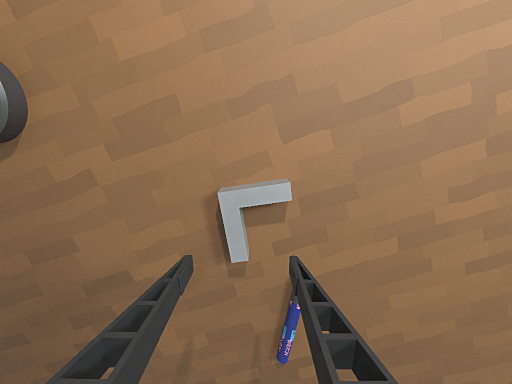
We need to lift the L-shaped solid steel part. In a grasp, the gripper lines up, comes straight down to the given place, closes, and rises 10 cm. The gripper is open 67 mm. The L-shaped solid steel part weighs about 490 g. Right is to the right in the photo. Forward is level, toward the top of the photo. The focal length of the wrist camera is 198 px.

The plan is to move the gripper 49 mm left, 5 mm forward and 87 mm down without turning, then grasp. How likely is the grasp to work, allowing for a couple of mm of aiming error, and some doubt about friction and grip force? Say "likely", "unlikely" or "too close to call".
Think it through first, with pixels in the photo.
Open fingertips: (173, 212) and (233, 213)
Their height above the table: 14 mm
Way in: a finger hits the L-shaped solid steel part at (232, 210).
Answer: unlikely

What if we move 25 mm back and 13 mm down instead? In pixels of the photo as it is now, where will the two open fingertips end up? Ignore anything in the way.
(200, 281) and (285, 281)

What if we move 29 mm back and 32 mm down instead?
(206, 270) and (282, 270)

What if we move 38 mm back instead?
(197, 307) and (287, 308)

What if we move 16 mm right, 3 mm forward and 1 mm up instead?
(215, 260) and (312, 261)

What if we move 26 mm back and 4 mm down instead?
(197, 290) and (286, 291)

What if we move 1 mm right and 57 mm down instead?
(212, 228) and (281, 229)

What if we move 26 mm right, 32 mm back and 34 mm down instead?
(236, 271) and (310, 272)

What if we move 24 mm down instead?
(202, 245) and (284, 246)
